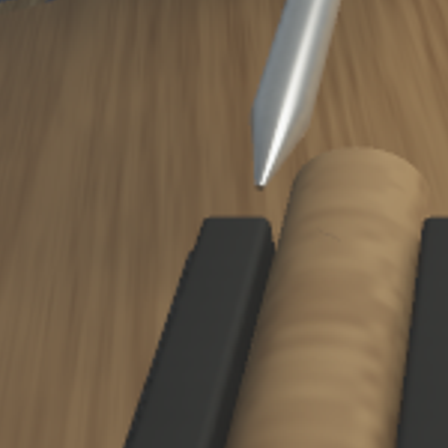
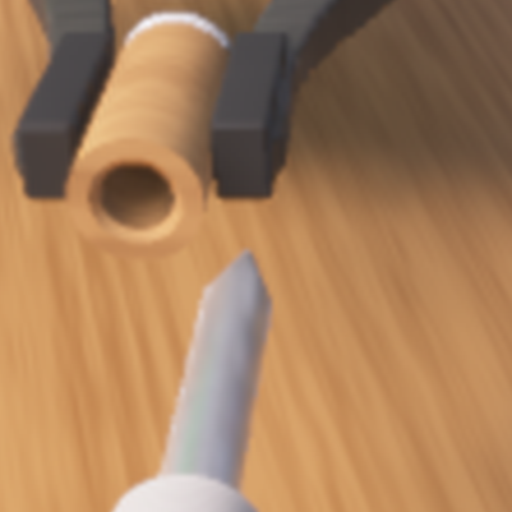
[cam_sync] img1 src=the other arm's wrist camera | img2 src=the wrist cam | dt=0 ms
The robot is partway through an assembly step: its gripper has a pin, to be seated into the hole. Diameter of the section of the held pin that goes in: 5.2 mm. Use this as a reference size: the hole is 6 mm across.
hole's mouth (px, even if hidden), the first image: (361, 198)
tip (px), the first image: (260, 187)
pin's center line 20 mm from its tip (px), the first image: (305, 29)
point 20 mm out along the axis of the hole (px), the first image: (392, 31)
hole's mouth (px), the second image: (135, 201)
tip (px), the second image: (247, 254)
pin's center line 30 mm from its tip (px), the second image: (200, 484)
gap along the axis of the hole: 0.36 cm
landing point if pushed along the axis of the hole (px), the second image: (252, 231)
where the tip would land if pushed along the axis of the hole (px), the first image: (250, 222)

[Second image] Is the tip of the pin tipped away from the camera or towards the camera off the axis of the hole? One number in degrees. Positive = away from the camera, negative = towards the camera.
0.0

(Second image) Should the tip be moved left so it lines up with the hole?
yes

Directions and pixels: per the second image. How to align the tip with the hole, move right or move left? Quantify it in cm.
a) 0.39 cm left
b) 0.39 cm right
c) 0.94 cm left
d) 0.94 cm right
c

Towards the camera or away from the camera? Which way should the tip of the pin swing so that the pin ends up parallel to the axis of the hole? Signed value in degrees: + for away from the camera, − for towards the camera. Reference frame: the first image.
0.0
